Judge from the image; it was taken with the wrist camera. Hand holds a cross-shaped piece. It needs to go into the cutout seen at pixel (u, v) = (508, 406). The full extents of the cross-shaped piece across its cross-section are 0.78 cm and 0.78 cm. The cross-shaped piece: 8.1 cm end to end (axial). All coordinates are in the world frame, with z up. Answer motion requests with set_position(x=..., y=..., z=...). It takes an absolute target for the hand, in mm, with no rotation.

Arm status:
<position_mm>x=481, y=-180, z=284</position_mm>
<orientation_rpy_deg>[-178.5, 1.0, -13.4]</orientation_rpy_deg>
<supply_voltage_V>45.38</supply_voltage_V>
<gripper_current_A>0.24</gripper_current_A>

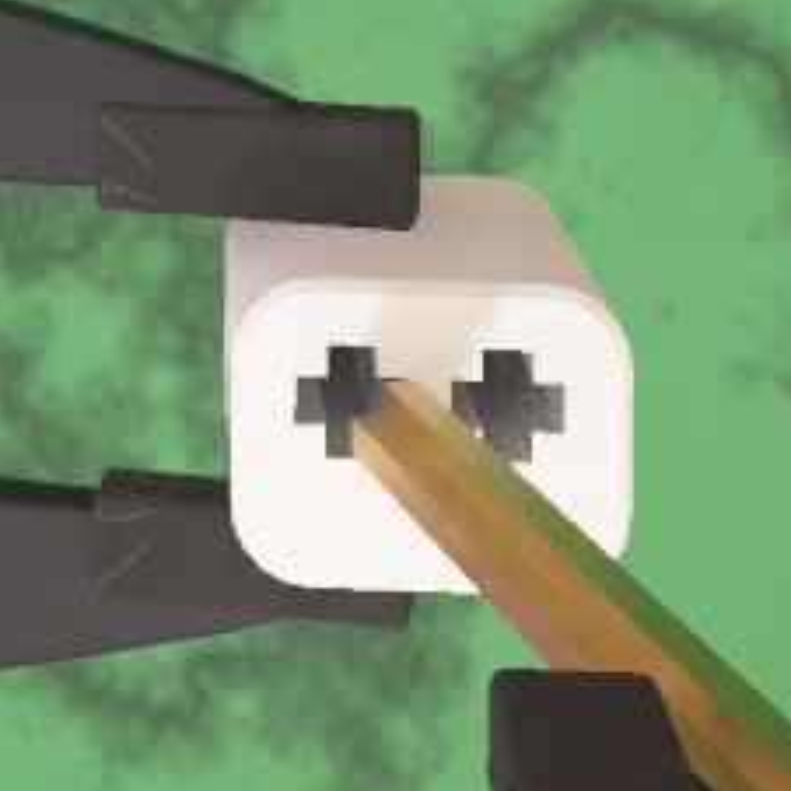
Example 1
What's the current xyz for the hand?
x=481, y=-180, z=284

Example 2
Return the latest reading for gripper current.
0.24 A

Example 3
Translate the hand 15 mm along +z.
set_position(x=481, y=-180, z=299)
